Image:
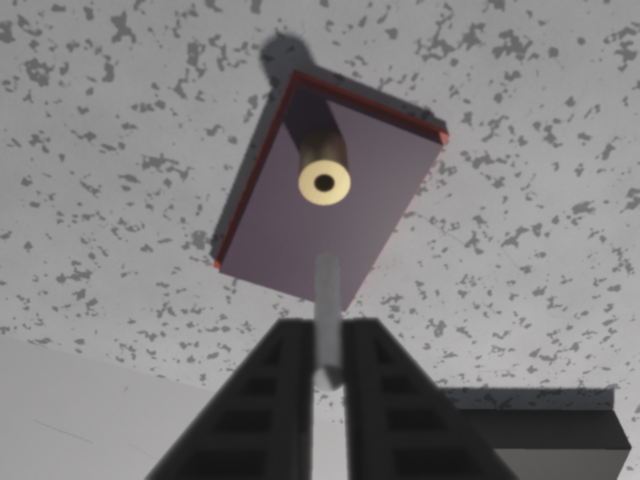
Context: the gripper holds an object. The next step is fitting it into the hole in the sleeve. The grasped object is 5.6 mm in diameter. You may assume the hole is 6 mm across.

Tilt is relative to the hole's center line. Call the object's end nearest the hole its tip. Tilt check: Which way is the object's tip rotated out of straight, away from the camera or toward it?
The tip is rotated 12.2° away from the camera.
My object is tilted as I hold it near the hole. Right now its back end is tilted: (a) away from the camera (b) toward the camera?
b
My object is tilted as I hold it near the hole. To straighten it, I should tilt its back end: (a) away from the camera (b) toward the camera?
a
